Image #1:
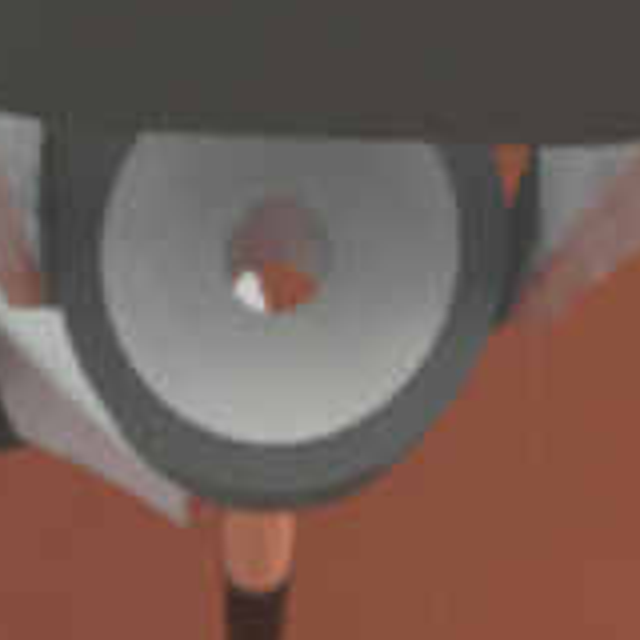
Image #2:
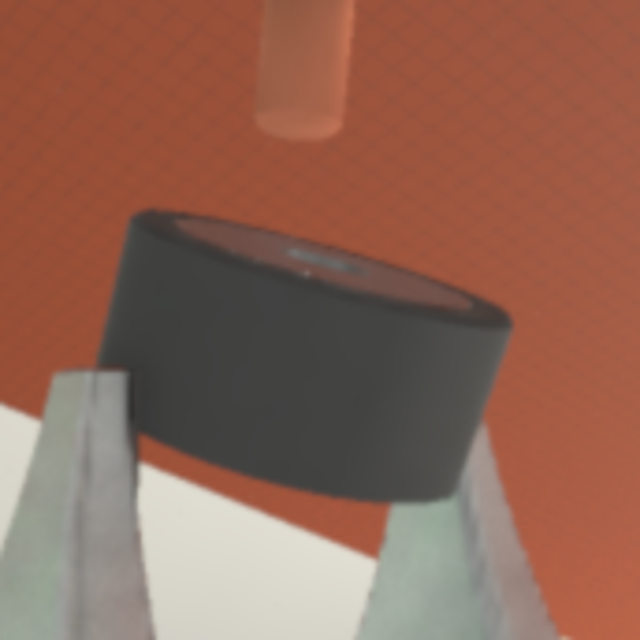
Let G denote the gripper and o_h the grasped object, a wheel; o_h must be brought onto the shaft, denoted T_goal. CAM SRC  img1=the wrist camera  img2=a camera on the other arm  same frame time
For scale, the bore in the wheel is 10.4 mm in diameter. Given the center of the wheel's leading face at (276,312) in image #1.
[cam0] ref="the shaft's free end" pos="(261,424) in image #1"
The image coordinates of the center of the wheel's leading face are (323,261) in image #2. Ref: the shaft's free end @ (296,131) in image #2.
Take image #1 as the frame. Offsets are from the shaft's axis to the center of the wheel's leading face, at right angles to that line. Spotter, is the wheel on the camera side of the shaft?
No
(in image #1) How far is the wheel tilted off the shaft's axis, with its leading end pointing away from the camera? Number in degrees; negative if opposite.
17
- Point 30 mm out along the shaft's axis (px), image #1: (267,276)
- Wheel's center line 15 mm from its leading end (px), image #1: (277,270)
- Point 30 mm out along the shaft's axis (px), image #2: (271,397)
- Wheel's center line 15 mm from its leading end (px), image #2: (286,389)
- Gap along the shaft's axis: 14.6 mm
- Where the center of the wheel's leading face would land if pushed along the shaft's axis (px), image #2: (337,125)
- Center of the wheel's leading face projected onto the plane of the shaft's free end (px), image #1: (272,380)
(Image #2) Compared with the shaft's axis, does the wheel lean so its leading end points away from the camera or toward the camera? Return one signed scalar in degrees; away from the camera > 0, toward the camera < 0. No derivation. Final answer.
-13
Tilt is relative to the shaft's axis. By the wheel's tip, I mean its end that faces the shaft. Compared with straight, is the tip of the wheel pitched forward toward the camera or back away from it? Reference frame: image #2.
The tip is pitched forward toward the camera.
